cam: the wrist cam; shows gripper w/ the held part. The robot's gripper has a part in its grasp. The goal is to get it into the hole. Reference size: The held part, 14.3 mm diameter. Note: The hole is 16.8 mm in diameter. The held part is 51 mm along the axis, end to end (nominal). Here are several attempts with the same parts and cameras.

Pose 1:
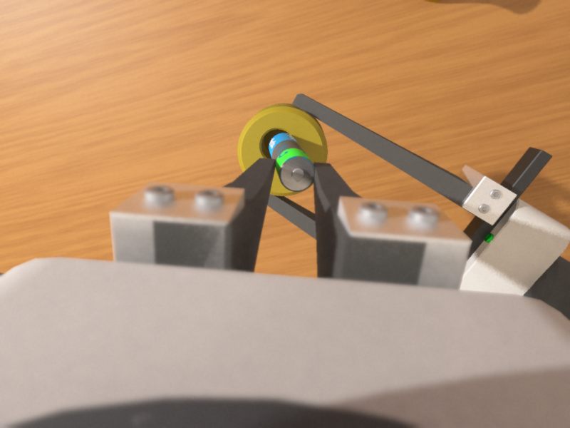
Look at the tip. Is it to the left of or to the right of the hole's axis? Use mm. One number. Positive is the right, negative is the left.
2.8
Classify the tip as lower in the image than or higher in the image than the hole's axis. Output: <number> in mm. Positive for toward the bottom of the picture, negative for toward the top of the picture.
0.2
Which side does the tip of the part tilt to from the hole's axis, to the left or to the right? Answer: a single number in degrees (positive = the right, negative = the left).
-9
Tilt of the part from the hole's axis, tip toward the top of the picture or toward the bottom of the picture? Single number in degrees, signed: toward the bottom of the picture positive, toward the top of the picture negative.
-1
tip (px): (283, 147)
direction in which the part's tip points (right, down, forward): [-0.11, -0.37, 0.92]

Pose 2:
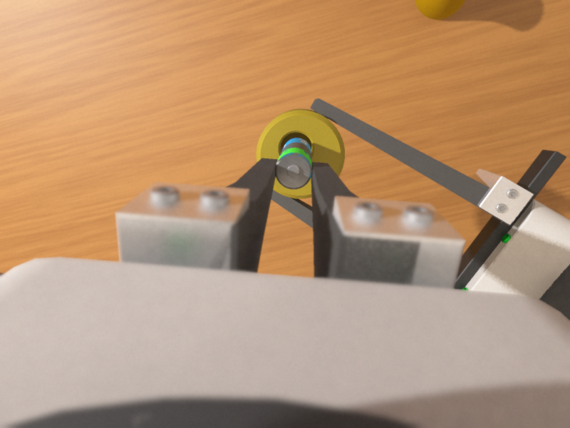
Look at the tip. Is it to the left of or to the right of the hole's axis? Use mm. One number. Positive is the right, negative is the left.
0.5
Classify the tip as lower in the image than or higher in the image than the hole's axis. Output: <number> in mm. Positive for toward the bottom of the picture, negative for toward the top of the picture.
0.9
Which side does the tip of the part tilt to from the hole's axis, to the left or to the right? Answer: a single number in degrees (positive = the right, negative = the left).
1
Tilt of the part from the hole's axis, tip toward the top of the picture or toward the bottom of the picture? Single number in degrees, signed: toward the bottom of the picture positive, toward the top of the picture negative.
0
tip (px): (297, 152)
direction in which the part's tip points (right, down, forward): [0.06, -0.30, 0.95]

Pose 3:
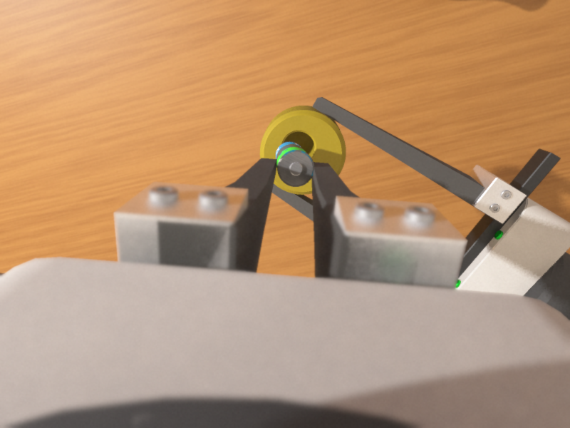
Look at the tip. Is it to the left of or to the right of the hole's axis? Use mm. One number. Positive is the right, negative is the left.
-4.4
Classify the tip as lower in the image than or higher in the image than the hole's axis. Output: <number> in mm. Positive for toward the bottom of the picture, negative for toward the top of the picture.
1.7
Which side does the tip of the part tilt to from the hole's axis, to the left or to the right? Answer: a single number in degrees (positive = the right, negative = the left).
-4
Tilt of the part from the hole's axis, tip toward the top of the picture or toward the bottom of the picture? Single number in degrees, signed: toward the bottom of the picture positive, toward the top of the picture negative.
8
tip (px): (289, 156)
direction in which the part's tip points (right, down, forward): [-0.04, -0.24, 0.97]

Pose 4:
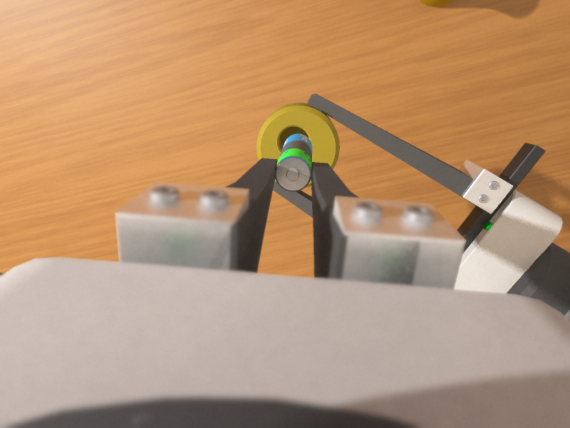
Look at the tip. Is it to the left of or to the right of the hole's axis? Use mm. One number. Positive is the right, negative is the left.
2.4
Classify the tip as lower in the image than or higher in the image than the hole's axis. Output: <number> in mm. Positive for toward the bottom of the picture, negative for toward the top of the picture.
-0.6
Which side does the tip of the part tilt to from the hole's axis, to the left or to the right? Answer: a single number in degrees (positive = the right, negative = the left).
2
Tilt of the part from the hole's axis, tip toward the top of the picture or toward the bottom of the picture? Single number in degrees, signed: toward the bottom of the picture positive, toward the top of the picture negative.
-1
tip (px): (298, 147)
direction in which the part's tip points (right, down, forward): [0.07, -0.36, 0.93]

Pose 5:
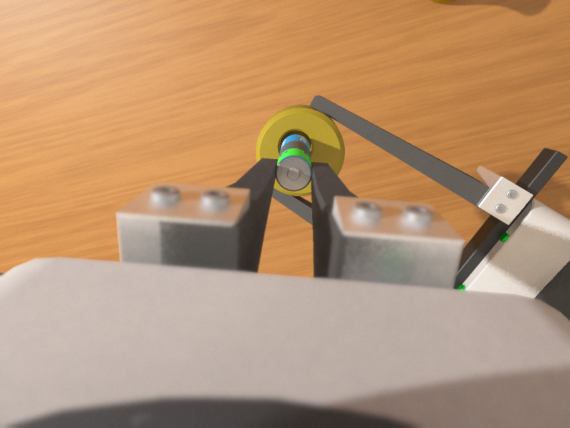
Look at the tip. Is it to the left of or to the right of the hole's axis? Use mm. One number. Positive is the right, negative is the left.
0.0
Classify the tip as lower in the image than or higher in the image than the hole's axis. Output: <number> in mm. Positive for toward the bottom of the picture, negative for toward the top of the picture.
0.0
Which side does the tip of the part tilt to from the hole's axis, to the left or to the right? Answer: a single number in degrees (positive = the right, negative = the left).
0
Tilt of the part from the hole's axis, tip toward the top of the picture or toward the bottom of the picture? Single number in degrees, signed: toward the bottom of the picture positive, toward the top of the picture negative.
0
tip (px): (295, 148)
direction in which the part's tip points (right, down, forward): [0.04, -0.35, 0.94]

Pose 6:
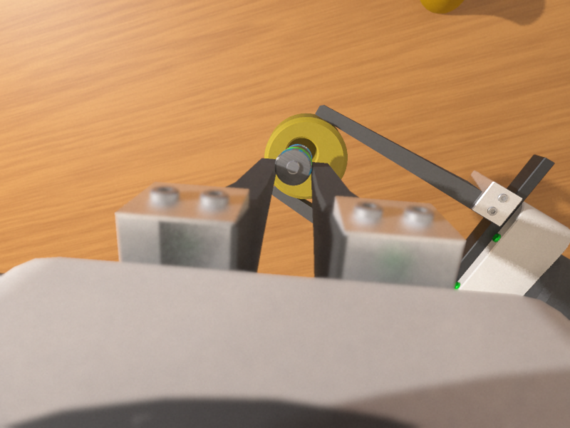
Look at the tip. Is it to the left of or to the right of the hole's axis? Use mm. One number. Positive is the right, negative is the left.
-2.1
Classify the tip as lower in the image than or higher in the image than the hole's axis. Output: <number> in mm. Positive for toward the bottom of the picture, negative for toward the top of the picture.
-1.0
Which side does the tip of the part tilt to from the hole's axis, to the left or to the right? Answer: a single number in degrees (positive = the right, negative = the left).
2
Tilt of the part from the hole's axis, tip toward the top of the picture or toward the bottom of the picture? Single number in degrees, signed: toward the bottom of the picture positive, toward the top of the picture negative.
9
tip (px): (297, 158)
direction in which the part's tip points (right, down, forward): [0.07, -0.20, 0.98]
